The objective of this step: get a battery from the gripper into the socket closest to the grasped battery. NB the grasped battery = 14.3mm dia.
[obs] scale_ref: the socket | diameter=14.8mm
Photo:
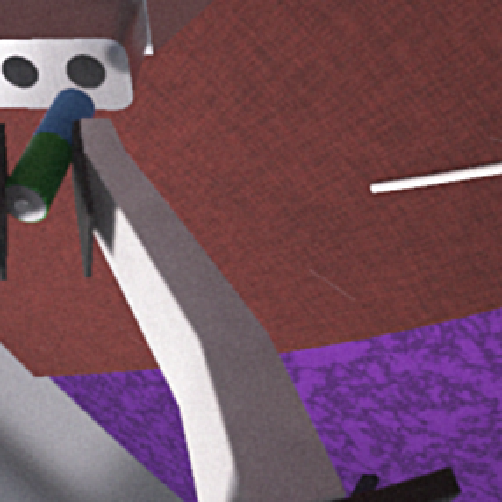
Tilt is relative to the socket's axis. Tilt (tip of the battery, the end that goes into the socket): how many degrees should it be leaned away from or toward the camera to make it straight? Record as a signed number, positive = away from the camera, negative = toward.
-4.9°
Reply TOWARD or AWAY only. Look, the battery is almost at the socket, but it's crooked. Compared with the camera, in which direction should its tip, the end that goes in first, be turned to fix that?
TOWARD
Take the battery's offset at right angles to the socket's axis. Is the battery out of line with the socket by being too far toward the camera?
No
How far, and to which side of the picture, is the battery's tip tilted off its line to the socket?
3.8° to the right
